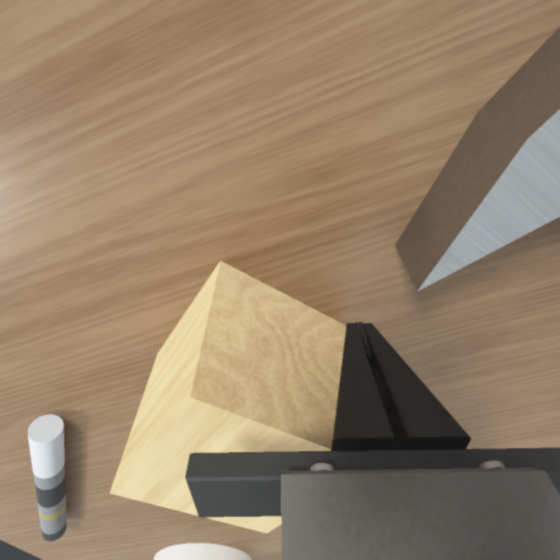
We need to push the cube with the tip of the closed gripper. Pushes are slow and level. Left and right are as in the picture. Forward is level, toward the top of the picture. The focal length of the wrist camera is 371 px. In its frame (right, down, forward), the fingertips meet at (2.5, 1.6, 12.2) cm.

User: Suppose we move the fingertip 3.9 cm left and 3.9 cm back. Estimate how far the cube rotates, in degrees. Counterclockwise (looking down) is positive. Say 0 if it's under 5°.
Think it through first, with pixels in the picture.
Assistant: The push goes from (357, 329) to (244, 402).
In the picture, it goes mostly left.
The center of mass is at (243, 397). Projected to the push's height, it's at (243, 402).
The push's line passes through the center of mass.
Pushing left, through the center of mass, slides it with almost no turn.
Answer: 0
